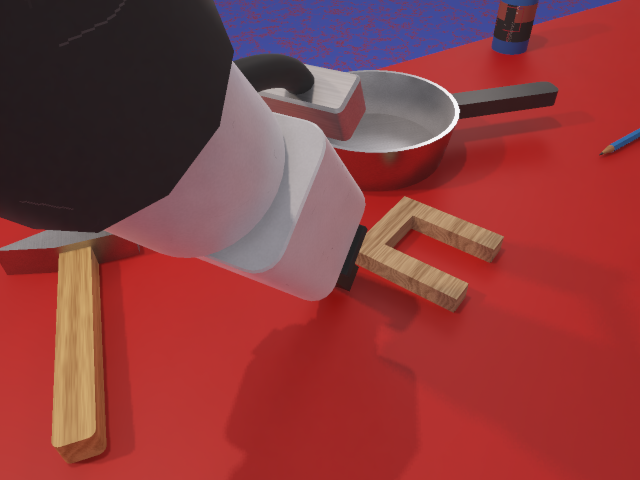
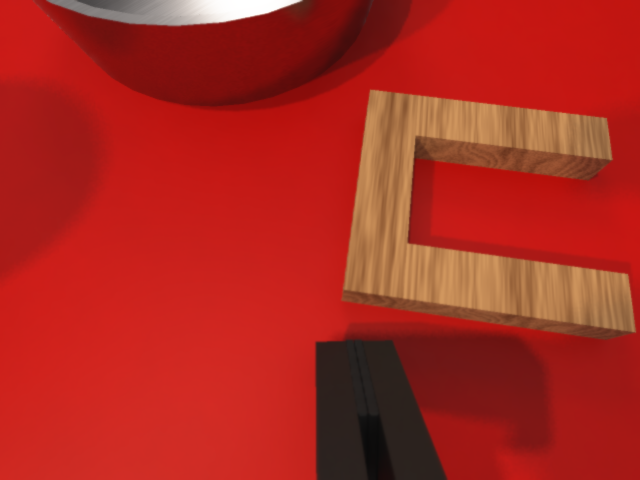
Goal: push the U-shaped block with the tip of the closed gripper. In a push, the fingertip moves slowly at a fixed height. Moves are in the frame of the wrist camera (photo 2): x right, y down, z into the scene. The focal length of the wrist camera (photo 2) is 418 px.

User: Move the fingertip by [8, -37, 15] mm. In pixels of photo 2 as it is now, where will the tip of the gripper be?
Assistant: [374, 234]

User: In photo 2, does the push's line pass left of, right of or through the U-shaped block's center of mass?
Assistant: Left of it

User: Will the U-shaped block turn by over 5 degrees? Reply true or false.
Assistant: true
